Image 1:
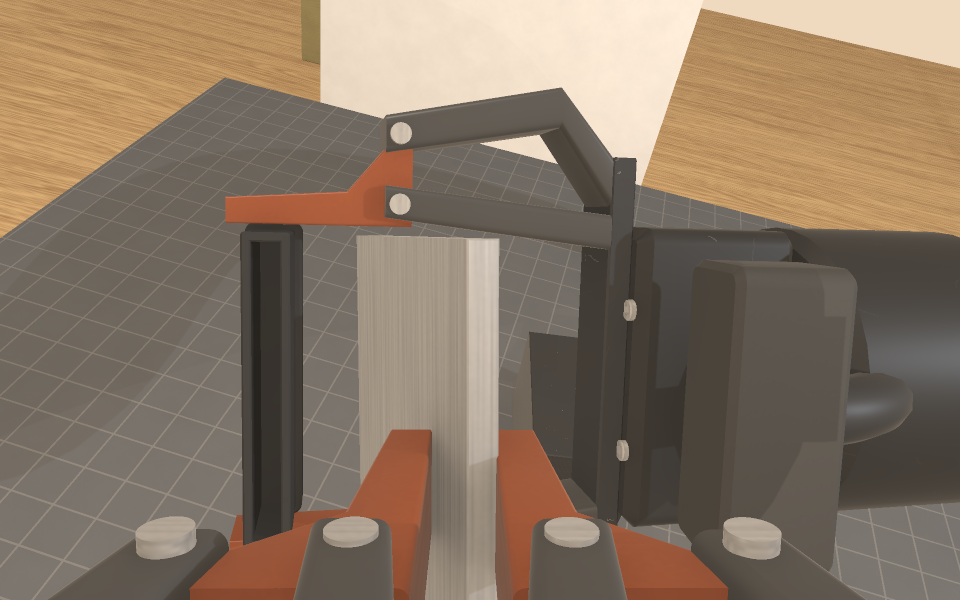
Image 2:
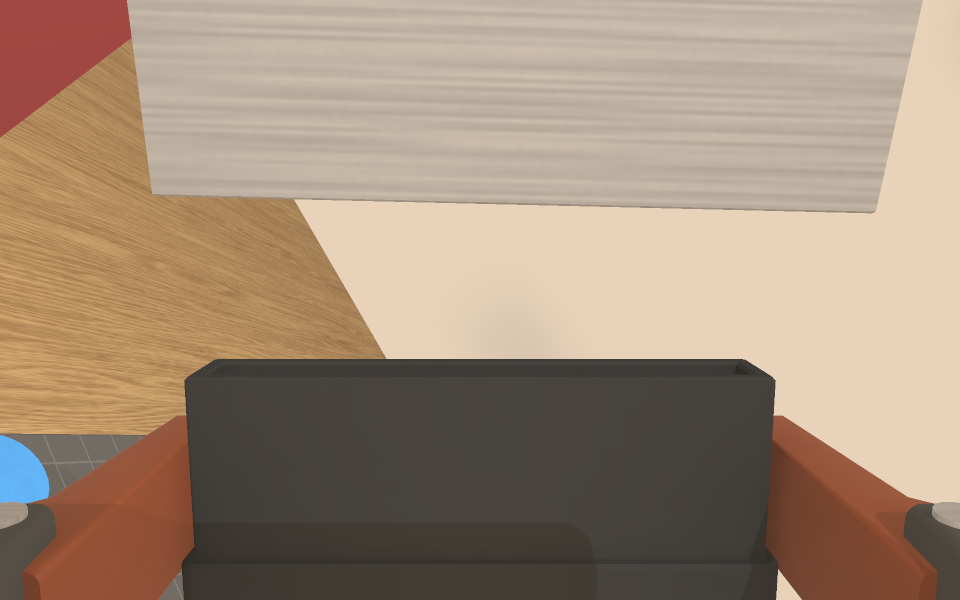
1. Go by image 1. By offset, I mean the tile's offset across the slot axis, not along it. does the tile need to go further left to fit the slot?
yes
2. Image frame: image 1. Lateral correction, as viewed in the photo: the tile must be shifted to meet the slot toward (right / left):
Left
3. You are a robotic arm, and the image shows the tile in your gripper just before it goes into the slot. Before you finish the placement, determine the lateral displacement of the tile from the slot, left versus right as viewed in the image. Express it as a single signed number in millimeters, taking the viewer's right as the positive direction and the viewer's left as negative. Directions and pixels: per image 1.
+20 mm
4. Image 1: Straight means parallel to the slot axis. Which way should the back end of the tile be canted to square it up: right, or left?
It should be canted left.
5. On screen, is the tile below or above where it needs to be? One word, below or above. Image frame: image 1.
above
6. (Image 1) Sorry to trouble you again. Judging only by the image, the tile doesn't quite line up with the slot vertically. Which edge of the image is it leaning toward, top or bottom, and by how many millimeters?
Top, 3 mm
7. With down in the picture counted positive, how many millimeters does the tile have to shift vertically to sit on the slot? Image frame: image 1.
3 mm
